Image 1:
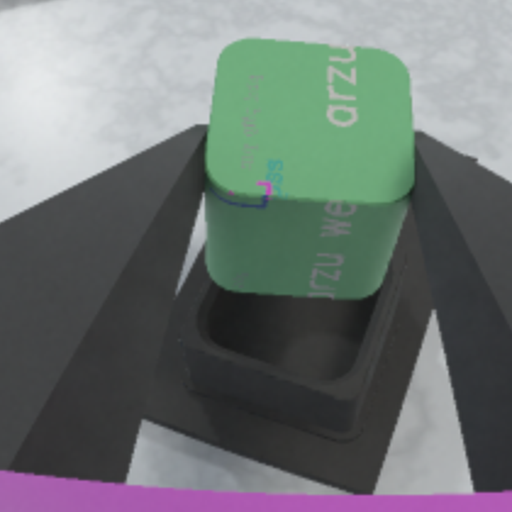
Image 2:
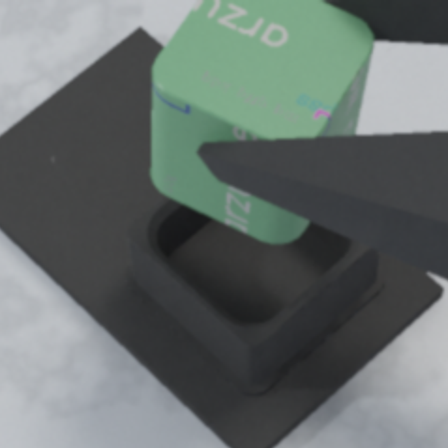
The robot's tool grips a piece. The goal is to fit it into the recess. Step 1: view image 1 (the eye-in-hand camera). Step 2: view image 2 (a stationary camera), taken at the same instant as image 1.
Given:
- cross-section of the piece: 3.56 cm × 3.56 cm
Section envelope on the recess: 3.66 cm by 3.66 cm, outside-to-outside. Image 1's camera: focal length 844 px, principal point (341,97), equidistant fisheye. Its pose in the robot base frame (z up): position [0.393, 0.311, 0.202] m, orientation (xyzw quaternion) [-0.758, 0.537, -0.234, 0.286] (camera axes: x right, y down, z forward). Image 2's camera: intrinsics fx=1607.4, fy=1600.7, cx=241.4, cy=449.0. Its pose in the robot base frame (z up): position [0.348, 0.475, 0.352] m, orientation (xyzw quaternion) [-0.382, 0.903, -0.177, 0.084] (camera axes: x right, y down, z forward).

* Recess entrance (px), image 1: (296,295)
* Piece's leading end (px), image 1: (297,220)
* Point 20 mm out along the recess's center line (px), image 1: (297,249)
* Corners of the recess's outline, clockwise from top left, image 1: (253,214), (392,256), (346,385), (194,334)
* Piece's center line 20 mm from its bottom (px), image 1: (305,163)
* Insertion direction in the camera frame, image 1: [-0.05, 0.68, 0.73]
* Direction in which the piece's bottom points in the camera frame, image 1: [-0.12, 0.65, 0.75]
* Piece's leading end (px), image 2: (253,158)
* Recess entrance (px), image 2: (254,232)
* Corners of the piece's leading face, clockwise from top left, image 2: (218,67), (363,133), (289,255), (139,183)
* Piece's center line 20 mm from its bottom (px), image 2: (259,100)
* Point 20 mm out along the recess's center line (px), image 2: (253,186)
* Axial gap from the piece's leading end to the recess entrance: 31 mm
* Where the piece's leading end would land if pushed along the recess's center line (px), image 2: (254,232)
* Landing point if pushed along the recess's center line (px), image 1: (296,295)

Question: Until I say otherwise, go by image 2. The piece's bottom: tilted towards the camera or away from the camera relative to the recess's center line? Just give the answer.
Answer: Towards

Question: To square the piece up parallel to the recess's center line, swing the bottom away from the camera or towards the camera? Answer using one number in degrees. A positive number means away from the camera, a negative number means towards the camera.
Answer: 3

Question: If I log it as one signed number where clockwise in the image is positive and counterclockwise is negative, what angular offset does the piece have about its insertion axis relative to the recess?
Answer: -18°

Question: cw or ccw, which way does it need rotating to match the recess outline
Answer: cw

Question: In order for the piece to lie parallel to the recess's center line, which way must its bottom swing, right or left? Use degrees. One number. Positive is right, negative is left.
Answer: 4

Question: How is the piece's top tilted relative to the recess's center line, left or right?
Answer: Right

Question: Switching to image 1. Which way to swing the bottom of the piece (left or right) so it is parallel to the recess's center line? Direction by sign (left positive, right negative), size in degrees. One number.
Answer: -4

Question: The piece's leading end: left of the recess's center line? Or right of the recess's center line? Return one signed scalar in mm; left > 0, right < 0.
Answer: 0

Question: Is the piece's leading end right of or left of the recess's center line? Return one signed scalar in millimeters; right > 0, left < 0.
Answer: 0
